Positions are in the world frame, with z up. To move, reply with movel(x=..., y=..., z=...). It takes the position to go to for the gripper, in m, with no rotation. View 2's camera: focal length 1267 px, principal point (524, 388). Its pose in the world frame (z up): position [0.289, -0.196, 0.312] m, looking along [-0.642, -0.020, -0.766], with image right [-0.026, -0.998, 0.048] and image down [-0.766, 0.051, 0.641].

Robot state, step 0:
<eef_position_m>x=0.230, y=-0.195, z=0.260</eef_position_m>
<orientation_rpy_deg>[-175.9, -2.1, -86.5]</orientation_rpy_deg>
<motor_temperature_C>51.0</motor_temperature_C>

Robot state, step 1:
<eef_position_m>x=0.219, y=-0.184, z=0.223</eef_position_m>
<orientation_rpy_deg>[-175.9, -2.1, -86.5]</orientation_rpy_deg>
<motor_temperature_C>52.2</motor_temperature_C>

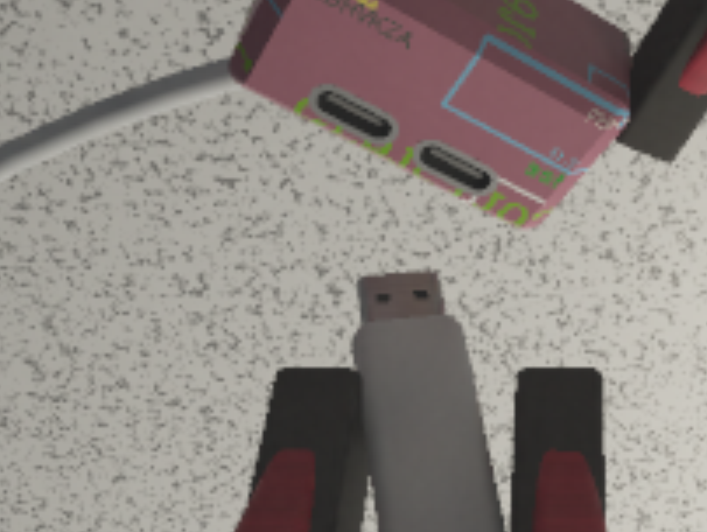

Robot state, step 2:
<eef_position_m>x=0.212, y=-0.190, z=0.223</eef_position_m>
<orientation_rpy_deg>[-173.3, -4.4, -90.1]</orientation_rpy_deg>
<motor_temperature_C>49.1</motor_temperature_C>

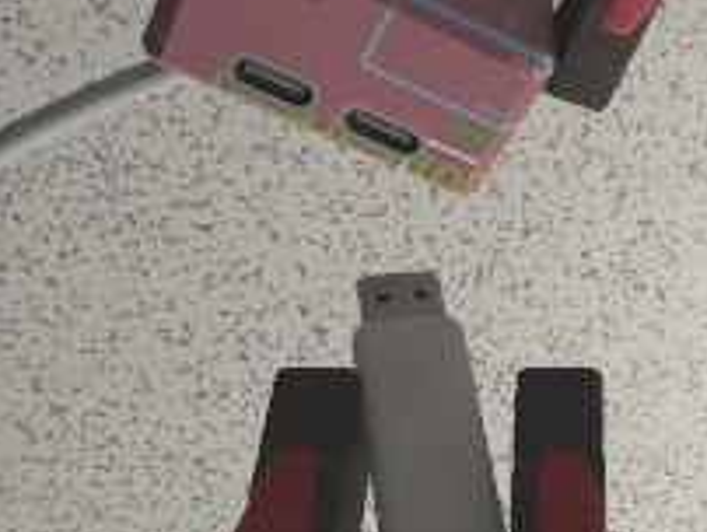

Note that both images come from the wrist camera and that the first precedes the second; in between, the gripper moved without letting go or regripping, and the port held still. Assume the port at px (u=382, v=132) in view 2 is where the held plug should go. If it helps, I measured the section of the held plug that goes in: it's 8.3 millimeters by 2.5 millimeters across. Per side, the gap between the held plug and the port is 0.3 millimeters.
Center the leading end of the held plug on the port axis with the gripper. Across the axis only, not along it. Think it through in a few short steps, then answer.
Now at x=0.212, y=-0.190, z=0.223
Move by x=0.001, y=0.004, z=0.000
x: 0.212 + 0.001 = 0.213
y: -0.190 + 0.004 = -0.186
z: 0.223 + 0.000 = 0.223
So: movel(x=0.213, y=-0.186, z=0.223)
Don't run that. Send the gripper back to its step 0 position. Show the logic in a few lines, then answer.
Now at x=0.212, y=-0.190, z=0.223
Move by x=0.018, y=-0.005, z=0.037
x: 0.212 + 0.018 = 0.230
y: -0.190 - 0.005 = -0.195
z: 0.223 + 0.037 = 0.260
So: movel(x=0.230, y=-0.195, z=0.260)
